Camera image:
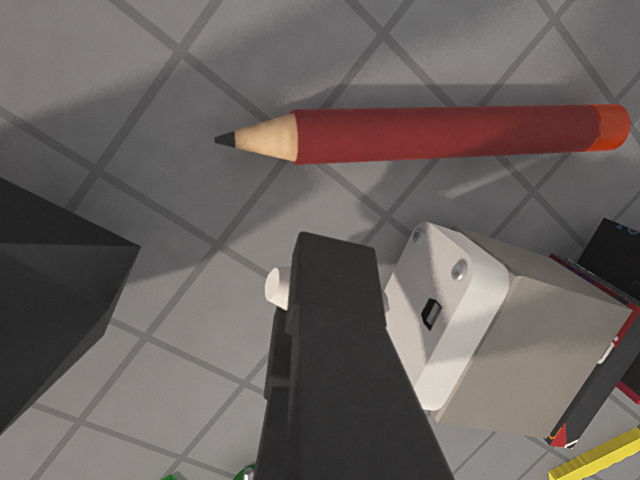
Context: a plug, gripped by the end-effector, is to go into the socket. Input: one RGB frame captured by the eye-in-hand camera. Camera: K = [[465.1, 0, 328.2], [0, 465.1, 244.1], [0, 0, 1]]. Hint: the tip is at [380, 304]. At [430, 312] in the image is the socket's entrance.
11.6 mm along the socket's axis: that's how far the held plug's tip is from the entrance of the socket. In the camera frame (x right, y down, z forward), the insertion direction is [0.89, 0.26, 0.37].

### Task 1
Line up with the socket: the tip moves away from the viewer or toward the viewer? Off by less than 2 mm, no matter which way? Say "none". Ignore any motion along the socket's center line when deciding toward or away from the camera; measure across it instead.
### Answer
Toward
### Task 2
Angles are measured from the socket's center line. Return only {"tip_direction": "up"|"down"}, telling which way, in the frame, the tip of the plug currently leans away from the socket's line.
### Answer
{"tip_direction": "up"}
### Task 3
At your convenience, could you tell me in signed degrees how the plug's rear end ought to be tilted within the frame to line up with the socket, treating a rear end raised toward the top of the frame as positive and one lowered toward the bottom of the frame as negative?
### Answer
+2°
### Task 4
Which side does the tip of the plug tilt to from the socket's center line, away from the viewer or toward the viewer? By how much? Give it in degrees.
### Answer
7° away
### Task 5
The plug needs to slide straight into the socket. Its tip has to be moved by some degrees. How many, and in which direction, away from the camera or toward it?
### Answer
7 degrees, toward the camera.
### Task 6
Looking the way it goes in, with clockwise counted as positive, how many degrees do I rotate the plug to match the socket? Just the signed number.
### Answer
-32
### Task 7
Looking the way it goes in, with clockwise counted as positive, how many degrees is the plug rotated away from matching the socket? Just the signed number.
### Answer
+32
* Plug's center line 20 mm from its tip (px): [324, 294]
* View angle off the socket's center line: 54°
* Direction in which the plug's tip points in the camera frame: [0.85, 0.21, 0.48]
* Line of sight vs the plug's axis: 54°
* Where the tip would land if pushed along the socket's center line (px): [412, 312]
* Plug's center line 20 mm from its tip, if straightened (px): [322, 290]
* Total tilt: 7°
